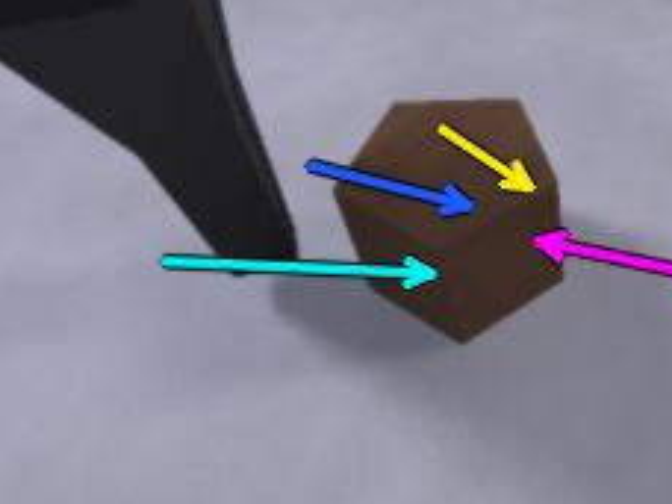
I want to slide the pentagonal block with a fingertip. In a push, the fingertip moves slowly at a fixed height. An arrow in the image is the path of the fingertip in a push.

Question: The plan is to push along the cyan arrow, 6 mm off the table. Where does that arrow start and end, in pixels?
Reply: From (165, 261) to (430, 273)

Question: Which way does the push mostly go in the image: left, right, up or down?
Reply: right

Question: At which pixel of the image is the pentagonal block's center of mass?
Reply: (460, 213)

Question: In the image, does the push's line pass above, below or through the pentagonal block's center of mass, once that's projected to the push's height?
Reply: Below it

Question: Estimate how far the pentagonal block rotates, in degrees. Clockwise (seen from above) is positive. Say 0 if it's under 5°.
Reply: -29
